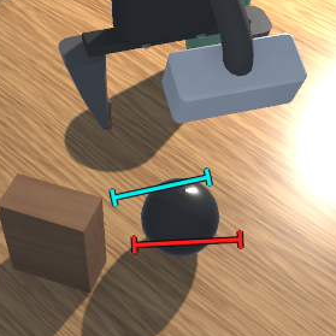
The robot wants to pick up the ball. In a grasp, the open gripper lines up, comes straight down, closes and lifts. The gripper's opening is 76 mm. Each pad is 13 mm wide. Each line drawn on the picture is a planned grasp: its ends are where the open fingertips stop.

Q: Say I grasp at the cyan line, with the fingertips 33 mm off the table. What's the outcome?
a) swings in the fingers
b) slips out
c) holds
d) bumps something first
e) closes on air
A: b
